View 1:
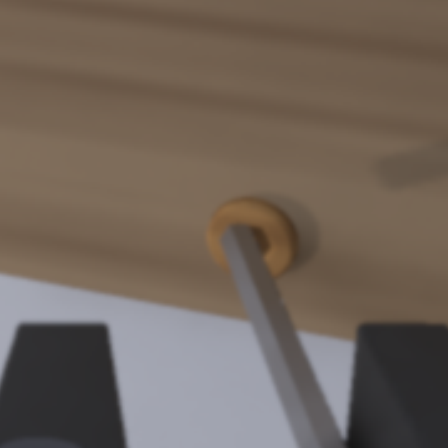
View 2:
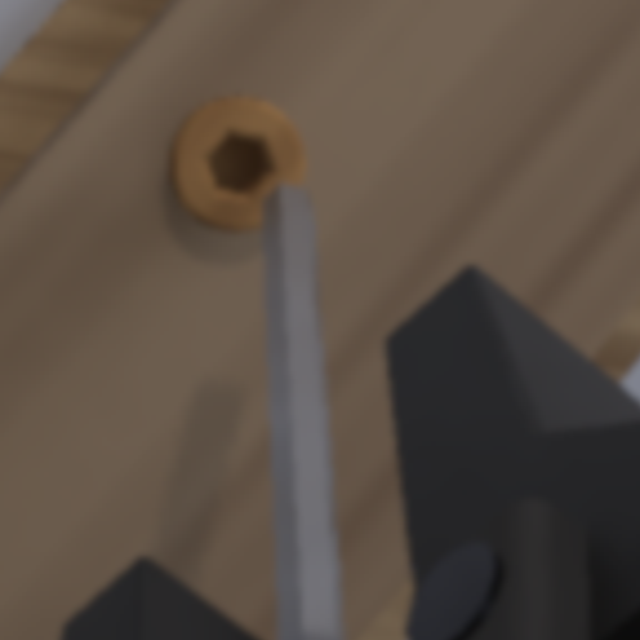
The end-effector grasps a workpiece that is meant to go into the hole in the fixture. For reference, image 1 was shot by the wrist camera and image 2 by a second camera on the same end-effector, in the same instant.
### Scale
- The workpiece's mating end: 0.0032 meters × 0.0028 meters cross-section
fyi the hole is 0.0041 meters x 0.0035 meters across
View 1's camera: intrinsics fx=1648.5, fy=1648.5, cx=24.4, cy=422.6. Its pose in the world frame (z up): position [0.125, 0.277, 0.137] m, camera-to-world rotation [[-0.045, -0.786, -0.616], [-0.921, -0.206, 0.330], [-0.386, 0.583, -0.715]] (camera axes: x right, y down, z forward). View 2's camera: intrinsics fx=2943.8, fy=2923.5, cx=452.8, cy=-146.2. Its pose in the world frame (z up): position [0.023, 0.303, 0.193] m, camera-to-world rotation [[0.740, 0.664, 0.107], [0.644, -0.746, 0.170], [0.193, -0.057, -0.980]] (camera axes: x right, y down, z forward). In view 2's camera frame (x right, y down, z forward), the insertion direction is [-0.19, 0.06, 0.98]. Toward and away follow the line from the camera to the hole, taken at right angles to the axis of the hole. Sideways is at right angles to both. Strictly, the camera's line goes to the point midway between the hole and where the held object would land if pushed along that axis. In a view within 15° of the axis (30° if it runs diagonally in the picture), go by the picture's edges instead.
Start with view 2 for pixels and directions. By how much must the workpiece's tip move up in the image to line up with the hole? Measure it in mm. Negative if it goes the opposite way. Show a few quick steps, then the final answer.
Leading end at (287,203), hole at (239,165)
Gap along the axis ≈ 4.3 mm
Pushed straight in, it lands at (277,199)
Its miss has a component of 34.8 px down in the image
Scale that way ≈ 16.38 px/mm
Offset = 34.8 / 16.38 = 2.1 mm
Answer: 2.1
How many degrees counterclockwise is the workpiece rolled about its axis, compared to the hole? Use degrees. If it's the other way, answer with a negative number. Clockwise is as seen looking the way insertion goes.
-1
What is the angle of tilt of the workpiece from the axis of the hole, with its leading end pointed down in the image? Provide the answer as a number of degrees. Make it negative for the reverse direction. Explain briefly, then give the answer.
Leading end at (287,203)
30 mm back along its center line: (304,503)
If it were straight, that would be at (370,239)
The difference has a component of 270.2 px down in the image
At about 20.08 px/mm, that's 270.2 / 20.08 = 13.5 mm
Its tail end leans asin(13.5 / 30) = 27° that way, so its leading end points up in the image
Answer: -27
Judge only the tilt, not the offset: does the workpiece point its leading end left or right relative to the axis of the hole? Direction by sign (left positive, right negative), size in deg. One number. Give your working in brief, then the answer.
Leading end at (287,203)
30 mm back along its center line: (304,503)
If it were straight, that would be at (370,239)
The difference has a component of 55.7 px left
At about 19.82 px/mm, that's 55.7 / 19.82 = 2.8 mm
Its tail end leans asin(2.8 / 30) = 5° that way, so its leading end points right
Answer: -5
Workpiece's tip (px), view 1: (237,239)
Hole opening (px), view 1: (249,244)
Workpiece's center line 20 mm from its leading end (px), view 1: (272,324)
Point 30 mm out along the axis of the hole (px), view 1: (137,442)
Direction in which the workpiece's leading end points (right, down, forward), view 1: [-0.02, -0.42, 0.91]
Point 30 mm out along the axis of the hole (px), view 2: (310,192)
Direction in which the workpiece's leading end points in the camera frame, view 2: [-0.08, -0.40, 0.91]
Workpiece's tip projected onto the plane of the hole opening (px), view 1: (251,214)
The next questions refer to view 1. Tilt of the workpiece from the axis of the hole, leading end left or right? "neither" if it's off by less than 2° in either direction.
Left
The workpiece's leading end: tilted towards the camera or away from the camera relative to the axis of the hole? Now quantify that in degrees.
22° away
